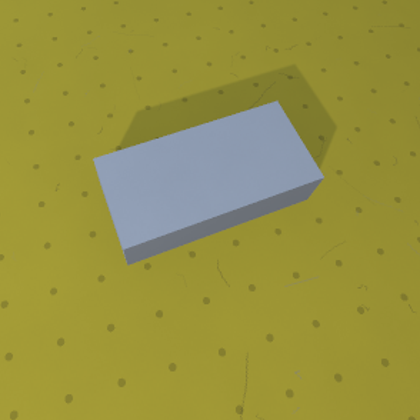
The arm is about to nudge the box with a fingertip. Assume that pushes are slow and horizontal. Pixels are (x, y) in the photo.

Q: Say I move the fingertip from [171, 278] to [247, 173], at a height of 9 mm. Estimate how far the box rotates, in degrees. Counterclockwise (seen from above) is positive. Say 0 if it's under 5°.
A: 16
